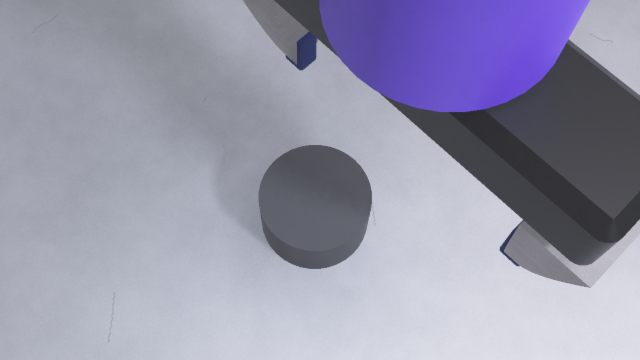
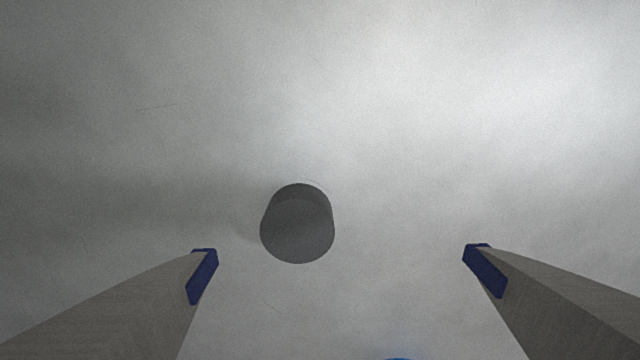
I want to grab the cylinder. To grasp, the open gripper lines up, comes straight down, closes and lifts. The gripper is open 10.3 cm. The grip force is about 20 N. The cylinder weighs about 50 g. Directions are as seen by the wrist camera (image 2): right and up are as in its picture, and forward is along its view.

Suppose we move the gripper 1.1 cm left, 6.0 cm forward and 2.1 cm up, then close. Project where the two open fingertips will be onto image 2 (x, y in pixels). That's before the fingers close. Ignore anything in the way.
[242, 196] and [392, 194]

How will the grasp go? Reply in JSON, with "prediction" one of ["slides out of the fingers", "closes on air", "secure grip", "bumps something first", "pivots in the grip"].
{"prediction": "slides out of the fingers"}

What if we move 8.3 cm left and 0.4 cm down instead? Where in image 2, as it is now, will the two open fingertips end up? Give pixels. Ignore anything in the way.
[18, 266] and [266, 261]

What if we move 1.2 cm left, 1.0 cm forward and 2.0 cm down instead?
[202, 293] and [423, 288]

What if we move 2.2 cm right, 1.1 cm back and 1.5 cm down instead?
[264, 306] and [537, 300]

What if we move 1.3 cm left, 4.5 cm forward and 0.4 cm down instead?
[230, 237] and [396, 234]

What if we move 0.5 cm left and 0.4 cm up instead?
[206, 247] and [451, 242]

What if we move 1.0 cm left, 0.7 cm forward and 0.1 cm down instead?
[203, 252] and [431, 248]

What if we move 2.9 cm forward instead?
[242, 238] and [429, 235]
